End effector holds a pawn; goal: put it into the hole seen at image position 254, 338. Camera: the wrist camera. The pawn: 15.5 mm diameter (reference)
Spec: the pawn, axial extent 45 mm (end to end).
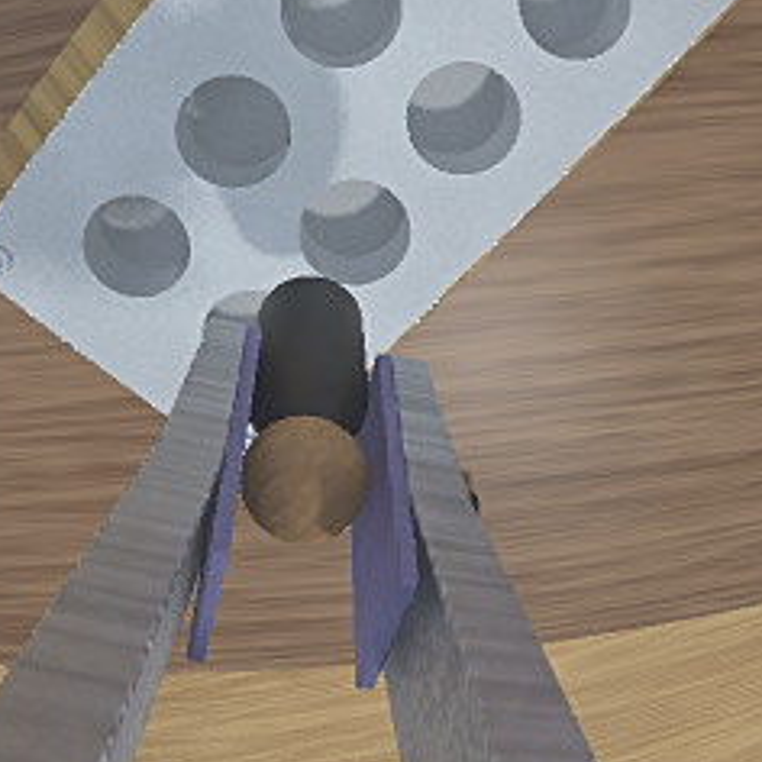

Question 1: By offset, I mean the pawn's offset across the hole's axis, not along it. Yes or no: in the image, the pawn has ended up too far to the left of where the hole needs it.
No
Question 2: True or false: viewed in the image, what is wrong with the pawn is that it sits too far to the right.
True
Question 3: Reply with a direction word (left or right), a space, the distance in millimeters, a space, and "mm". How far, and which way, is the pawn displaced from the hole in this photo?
right 8.5 mm
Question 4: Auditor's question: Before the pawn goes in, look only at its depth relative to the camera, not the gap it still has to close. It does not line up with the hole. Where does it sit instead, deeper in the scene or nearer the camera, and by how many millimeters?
Nearer the camera, 12.8 mm
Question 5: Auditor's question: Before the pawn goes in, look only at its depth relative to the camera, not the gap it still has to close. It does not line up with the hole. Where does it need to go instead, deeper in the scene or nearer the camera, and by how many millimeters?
Deeper in the scene, 12.8 mm
